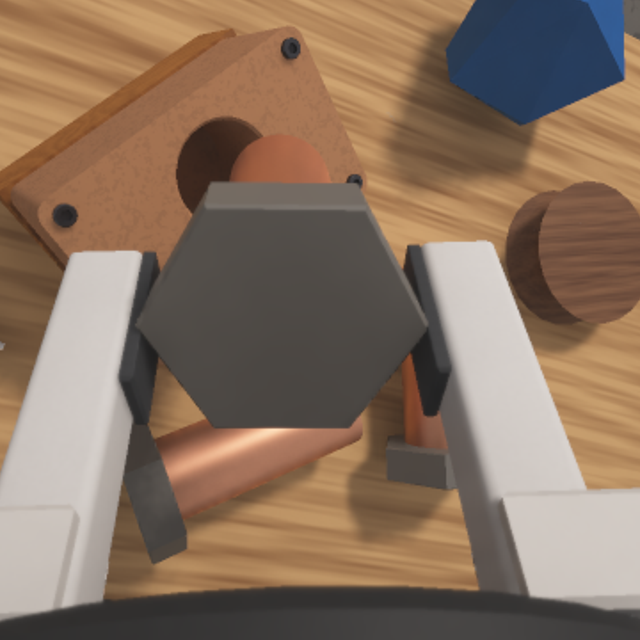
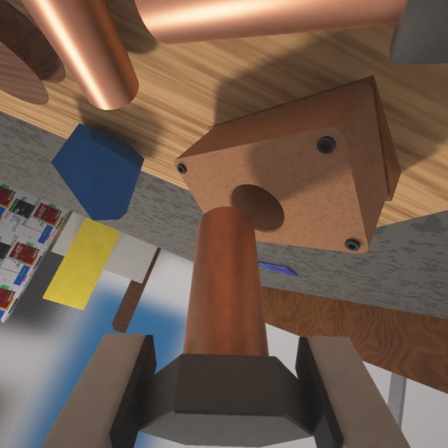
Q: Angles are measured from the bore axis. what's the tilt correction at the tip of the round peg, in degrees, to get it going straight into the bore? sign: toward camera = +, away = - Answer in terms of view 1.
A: +29°

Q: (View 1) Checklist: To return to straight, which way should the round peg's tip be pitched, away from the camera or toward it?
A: The tip should be pitched 29° toward the camera.

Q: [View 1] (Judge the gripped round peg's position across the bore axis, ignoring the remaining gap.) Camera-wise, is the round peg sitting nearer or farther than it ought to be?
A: farther

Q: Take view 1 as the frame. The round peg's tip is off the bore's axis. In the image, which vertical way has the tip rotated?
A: Up

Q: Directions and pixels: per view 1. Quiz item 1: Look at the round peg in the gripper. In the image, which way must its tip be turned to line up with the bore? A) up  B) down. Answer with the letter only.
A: B

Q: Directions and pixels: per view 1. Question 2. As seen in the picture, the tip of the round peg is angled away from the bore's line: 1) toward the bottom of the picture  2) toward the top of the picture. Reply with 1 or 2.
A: 2
